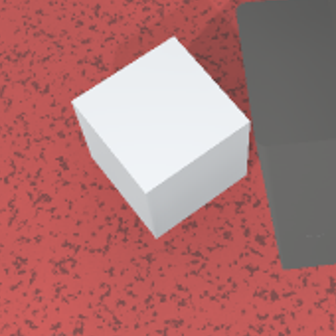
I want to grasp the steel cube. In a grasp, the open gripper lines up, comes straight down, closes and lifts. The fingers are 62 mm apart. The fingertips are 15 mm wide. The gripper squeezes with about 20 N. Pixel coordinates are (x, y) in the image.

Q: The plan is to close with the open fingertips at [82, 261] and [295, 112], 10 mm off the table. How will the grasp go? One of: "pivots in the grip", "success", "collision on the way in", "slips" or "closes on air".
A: success
